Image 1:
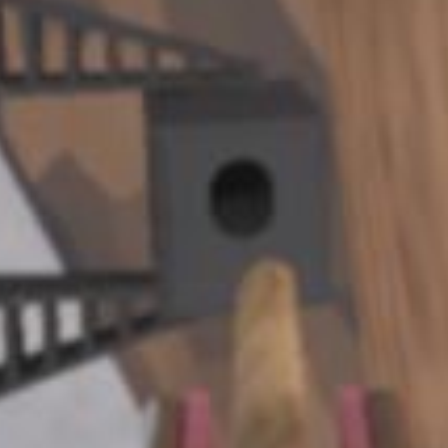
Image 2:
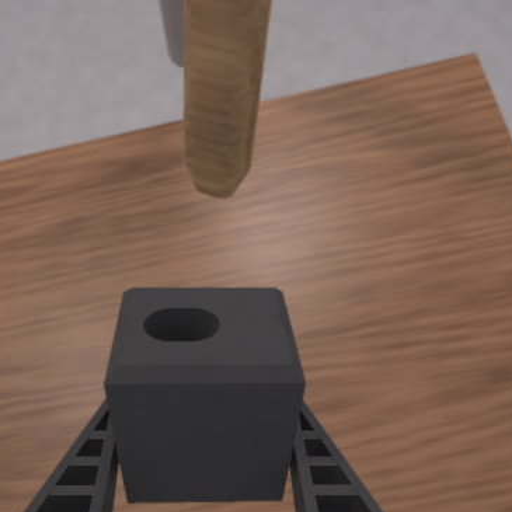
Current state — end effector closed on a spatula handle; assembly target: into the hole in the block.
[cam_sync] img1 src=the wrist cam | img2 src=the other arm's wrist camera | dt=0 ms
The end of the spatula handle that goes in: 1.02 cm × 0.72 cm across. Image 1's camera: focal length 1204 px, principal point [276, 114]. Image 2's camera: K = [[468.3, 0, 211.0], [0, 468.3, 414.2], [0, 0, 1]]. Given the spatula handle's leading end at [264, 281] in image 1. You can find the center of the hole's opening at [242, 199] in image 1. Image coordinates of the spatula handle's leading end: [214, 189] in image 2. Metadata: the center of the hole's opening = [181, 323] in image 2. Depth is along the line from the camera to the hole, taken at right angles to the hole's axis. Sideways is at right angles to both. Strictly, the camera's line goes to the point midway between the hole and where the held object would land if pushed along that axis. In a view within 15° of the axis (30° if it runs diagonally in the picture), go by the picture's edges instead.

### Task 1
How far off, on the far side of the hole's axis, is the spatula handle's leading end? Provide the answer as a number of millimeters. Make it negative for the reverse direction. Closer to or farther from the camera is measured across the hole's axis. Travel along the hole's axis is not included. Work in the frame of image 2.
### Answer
0.0
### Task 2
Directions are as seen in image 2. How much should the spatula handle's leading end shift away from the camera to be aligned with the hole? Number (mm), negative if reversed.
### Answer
0.0
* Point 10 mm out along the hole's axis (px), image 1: [250, 216]
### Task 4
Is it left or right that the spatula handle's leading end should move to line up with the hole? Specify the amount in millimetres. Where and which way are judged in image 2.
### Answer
Left, 5.8 mm
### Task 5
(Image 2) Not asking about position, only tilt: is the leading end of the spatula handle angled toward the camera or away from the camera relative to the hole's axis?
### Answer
Away
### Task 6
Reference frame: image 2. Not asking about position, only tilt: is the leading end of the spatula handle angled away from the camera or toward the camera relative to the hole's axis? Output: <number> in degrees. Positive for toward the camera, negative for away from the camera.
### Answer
-8
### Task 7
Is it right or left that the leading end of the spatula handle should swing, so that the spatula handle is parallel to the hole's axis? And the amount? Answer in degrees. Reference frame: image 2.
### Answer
Right, 3°
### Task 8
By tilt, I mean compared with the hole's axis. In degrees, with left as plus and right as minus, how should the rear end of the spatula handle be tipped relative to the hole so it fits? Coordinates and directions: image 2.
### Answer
+3°
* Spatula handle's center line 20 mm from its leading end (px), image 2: [226, 20]
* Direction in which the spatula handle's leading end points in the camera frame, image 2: [-0.06, 0.61, 0.79]
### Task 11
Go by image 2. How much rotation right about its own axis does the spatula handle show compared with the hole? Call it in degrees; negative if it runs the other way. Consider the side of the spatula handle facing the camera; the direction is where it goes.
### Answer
-28
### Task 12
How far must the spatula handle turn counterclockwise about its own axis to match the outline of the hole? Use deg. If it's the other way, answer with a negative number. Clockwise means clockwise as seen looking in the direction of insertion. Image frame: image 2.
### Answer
+28
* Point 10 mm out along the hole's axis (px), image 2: [179, 274]
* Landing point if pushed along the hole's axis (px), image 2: [213, 323]
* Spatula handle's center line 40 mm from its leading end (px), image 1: [268, 416]
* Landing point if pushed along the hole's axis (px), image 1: [243, 232]
